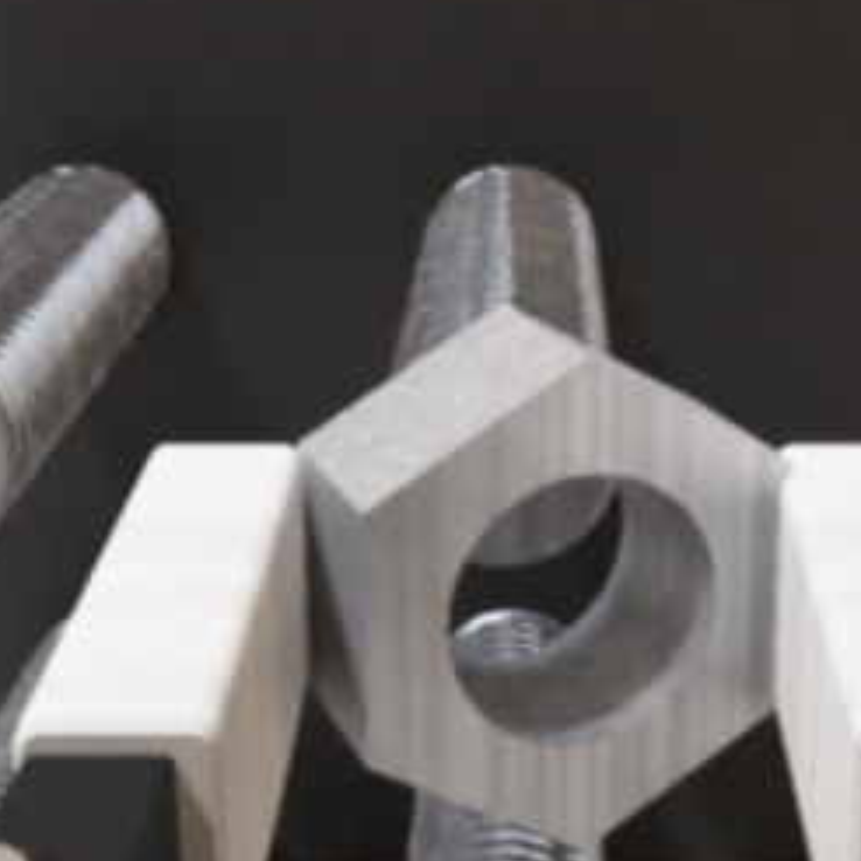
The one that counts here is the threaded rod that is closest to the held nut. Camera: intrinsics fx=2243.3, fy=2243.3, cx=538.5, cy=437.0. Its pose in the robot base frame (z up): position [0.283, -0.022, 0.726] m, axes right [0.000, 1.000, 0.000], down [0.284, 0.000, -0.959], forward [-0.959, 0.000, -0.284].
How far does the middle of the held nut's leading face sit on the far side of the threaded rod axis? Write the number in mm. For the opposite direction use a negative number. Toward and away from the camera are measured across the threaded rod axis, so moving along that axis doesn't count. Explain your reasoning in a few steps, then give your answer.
Leading end at [501, 536], threaded rod at [499, 454]
Gap along the axis ≈ 5.7 mm
Pushed straight on, it lands at [503, 507]
Its miss has a component of 53.1 px farther from the camera
Scale that way ≈ 14.96 px/mm
Offset = 53.1 / 14.96 = 3.5 mm
So: 3.5
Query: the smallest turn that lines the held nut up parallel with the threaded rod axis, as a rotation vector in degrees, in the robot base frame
[0, -1, -21]
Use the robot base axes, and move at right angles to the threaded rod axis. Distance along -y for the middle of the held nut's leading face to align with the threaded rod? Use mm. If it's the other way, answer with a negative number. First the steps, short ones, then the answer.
Move right ≈ -0.4 mm, along [0.00, 1.00, -0.06]
Move farther from the camera ≈ -3.5 mm, along [0.00, -0.06, -1.00]
y: -0.4 × 1.0 + -3.5 × -0.06 = -0.2 mm
So: 0.2
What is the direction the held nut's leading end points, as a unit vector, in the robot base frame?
[-0.93, -0.36, 0.01]
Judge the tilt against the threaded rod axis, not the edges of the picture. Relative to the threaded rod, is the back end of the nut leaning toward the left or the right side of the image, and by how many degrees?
Toward the right side, 21 degrees
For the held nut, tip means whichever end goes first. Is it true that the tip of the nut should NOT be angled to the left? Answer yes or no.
yes
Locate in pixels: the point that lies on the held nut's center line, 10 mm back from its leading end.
[561, 590]
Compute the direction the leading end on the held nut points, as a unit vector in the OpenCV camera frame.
[-0.36, -0.28, 0.89]
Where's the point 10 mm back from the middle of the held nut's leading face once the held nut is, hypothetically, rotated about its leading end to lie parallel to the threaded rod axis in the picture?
[498, 593]
